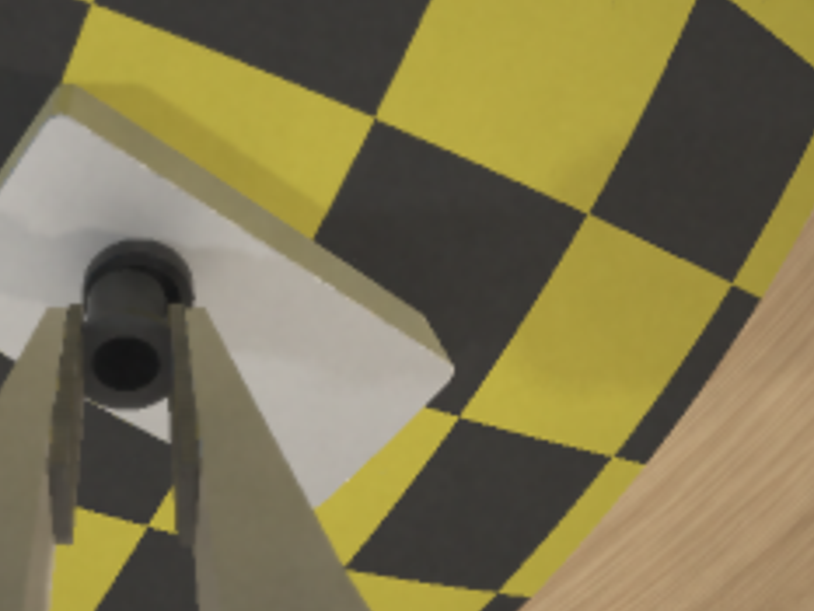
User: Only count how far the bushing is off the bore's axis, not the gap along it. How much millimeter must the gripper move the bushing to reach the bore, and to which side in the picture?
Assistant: 1.9 mm to the right
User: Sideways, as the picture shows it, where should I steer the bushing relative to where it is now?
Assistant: Further right
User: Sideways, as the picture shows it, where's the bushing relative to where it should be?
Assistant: Too far left
